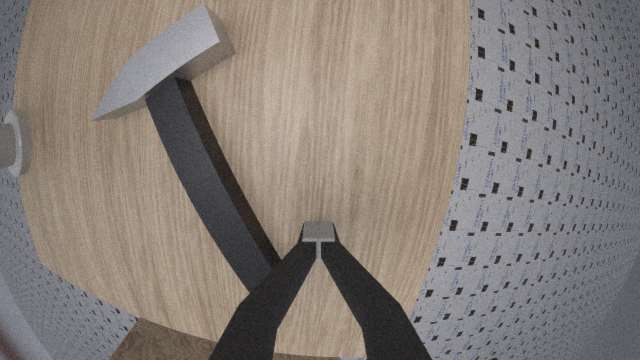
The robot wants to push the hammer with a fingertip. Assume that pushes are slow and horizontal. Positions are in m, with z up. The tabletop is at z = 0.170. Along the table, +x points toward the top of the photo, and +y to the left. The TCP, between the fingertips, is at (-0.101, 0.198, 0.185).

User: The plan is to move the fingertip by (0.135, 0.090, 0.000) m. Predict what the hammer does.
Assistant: It slides, and turns counterclockwise by about 35° (seen from above).
